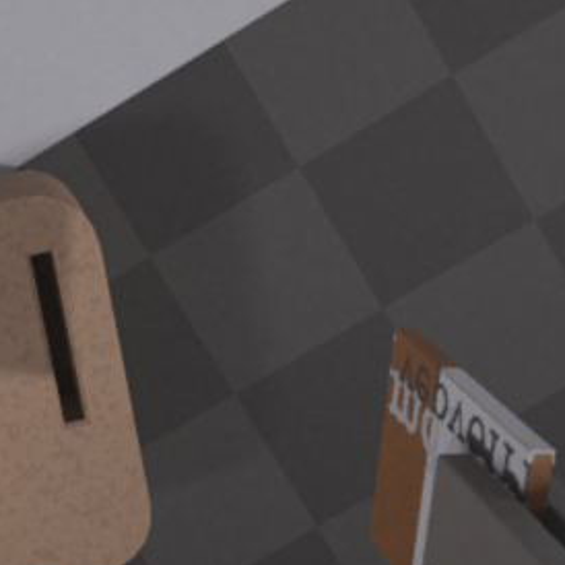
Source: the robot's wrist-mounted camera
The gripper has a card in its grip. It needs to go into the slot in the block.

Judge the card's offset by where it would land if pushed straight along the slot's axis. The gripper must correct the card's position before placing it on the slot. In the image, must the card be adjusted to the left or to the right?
To the left

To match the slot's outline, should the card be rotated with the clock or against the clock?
against

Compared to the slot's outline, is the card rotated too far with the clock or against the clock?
with

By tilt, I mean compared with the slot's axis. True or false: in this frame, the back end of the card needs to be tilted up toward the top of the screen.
True

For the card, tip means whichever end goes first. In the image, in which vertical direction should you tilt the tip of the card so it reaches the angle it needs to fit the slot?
Down

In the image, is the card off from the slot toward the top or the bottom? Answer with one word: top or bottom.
top

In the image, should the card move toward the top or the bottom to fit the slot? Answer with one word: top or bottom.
bottom

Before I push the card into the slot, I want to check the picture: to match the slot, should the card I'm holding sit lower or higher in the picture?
lower
